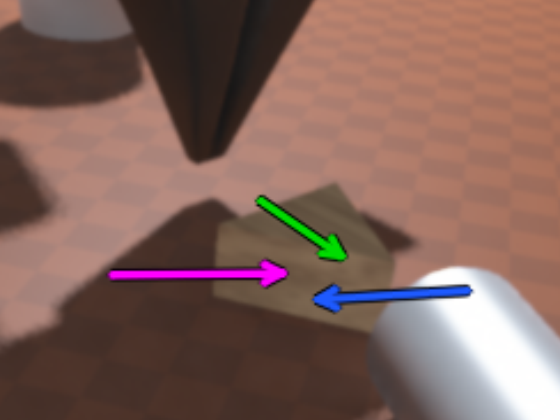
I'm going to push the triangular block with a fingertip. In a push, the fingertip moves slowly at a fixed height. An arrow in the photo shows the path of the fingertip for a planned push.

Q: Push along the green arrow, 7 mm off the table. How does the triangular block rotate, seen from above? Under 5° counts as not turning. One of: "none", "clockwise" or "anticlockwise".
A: clockwise

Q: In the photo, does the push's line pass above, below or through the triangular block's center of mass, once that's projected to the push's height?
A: Above it

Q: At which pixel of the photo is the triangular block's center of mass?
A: (311, 256)

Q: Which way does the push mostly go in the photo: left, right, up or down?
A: right

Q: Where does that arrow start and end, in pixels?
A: From (260, 200) to (341, 256)
